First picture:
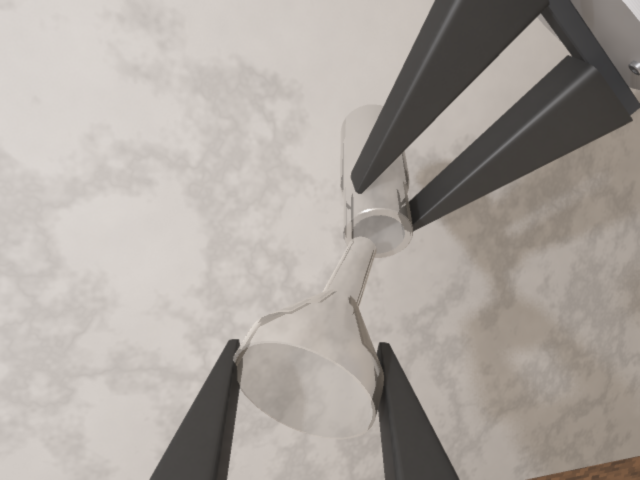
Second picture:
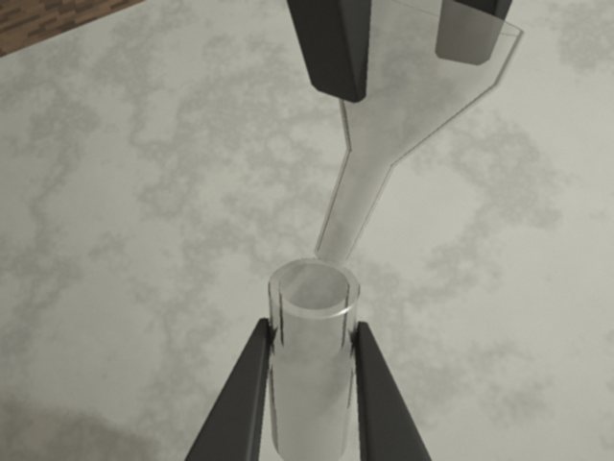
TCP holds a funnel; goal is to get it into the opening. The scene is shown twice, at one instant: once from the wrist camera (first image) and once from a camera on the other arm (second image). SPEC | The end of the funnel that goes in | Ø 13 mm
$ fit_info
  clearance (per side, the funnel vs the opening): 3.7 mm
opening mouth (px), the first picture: [377, 235]
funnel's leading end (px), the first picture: [362, 248]
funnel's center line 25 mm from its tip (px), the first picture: [343, 292]
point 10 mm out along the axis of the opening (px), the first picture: [379, 253]
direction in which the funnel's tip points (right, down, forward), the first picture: [0.35, -0.60, 0.72]
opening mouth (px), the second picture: [314, 284]
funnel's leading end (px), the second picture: [331, 256]
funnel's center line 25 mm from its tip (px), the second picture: [363, 176]
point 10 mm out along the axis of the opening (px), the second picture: [314, 257]
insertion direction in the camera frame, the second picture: [0.01, 0.82, 0.57]
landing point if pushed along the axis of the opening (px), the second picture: [330, 277]
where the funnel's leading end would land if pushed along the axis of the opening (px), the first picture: [362, 234]

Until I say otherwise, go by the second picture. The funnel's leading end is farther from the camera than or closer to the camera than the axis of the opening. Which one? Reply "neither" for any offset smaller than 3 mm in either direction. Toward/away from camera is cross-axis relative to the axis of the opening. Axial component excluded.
farther

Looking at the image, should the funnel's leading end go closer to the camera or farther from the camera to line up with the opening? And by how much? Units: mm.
3.9 mm closer

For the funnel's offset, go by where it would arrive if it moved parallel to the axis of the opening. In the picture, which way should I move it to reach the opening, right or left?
left

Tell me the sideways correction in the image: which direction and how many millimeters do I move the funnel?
Left, 4.6 mm

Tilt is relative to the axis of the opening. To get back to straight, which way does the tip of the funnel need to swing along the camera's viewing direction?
Away from the camera

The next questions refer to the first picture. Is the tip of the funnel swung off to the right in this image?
Yes.

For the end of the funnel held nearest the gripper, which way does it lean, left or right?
left
